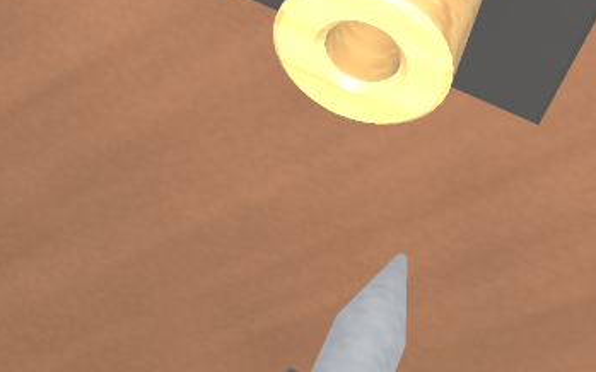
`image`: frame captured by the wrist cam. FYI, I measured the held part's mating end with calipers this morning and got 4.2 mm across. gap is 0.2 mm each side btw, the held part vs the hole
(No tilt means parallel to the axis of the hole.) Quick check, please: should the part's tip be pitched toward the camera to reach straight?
Yes
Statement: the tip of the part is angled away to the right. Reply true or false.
true
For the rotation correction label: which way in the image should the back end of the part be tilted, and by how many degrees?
Right, 2.6°
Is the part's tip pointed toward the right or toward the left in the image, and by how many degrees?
Toward the right, 2.6°
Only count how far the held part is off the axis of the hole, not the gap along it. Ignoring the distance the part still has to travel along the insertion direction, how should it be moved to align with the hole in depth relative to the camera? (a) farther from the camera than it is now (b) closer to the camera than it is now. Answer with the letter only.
b
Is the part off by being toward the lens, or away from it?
Away from the lens, 9 mm.
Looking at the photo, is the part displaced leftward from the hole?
No
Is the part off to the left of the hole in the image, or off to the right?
It's off to the right.
